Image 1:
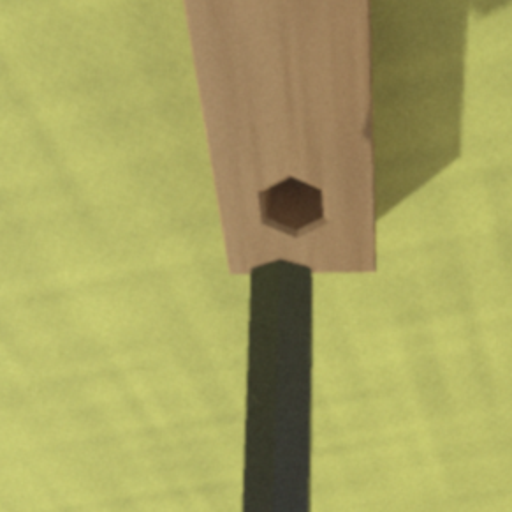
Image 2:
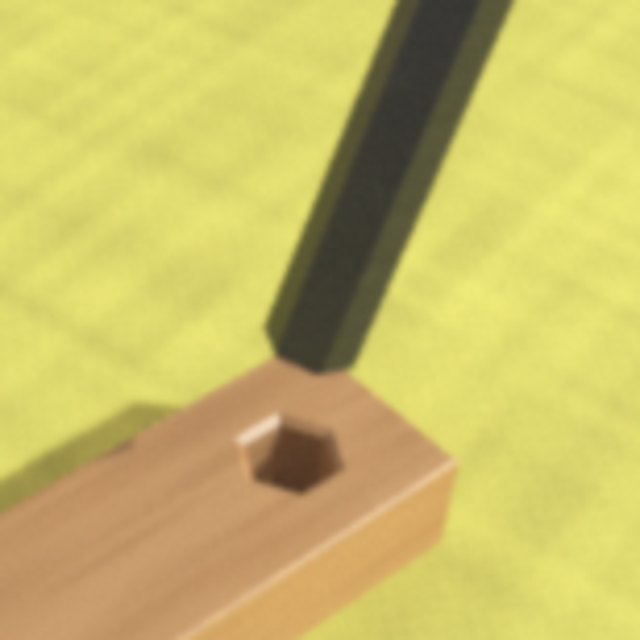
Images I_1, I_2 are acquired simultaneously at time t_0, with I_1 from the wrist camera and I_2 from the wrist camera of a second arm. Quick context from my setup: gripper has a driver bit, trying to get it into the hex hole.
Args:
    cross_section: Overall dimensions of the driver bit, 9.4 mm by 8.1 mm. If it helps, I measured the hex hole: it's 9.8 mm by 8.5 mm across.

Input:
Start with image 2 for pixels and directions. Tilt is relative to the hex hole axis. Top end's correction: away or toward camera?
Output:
toward
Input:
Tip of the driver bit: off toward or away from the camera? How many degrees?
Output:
Toward, 16°
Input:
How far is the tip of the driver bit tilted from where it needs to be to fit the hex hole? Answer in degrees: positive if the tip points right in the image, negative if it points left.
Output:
-14°
